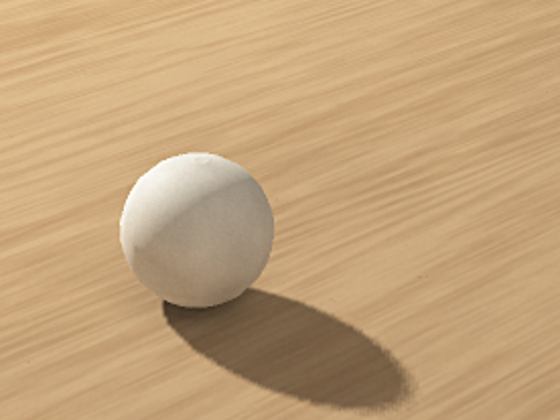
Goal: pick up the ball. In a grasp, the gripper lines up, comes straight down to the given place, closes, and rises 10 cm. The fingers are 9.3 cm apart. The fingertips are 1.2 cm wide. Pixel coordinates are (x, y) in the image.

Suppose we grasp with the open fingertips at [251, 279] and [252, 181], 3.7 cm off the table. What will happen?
It slips out of the fingers as they lift.
